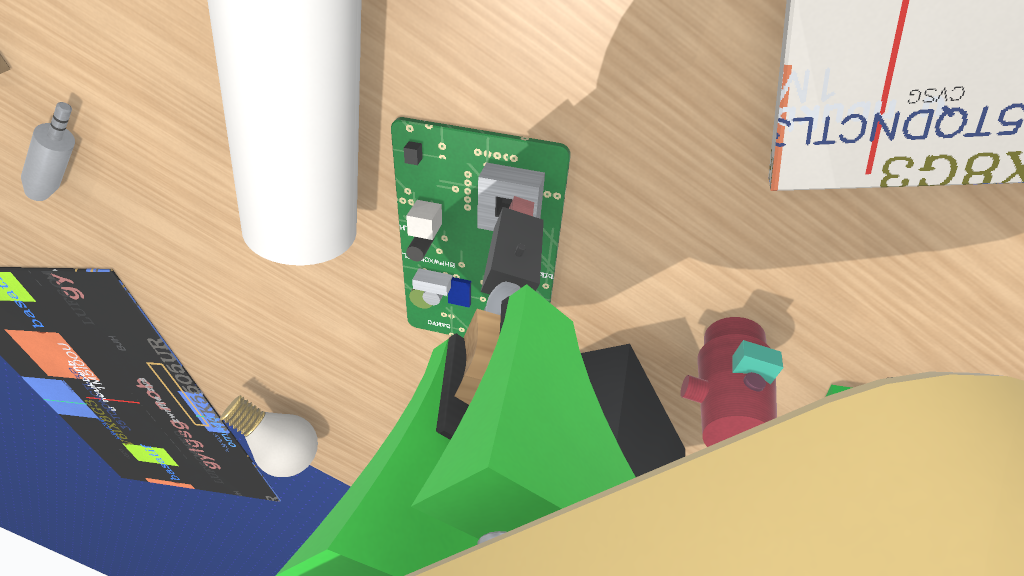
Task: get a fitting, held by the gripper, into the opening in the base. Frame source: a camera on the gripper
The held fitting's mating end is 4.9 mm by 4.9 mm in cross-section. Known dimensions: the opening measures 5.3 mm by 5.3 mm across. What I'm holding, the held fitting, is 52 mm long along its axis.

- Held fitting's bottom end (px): (520, 206)
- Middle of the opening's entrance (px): (506, 208)
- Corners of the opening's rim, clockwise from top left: (496, 197), (518, 201), (516, 219), (495, 215)
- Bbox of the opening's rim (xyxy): [495, 197, 518, 219]
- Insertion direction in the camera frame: [0.24, -0.65, 0.72]
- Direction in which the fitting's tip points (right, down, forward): [0.10, -0.75, 0.66]
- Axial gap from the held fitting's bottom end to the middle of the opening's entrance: 4 mm
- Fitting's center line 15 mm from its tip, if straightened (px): (505, 243)
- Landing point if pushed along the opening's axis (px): (525, 196)
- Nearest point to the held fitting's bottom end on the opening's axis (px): (502, 218)
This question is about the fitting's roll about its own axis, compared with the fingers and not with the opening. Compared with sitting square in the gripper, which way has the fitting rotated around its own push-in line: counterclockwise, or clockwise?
It has rotated counterclockwise, by 27 degrees.
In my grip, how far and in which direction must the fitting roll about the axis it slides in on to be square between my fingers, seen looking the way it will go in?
27° clockwise
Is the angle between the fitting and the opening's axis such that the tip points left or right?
Left
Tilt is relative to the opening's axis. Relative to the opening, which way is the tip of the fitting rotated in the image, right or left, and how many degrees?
Left, 10 degrees
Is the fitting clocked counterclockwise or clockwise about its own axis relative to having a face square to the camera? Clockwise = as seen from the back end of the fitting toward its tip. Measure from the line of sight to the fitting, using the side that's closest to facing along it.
Clockwise
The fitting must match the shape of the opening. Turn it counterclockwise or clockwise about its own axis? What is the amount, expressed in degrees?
16 degrees counterclockwise
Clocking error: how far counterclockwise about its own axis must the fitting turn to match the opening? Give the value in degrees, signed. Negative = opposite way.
+16
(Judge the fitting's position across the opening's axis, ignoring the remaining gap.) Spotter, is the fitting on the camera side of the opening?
Yes
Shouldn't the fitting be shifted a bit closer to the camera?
No
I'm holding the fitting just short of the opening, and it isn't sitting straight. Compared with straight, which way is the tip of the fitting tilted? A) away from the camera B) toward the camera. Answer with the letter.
B
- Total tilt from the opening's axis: 11 degrees
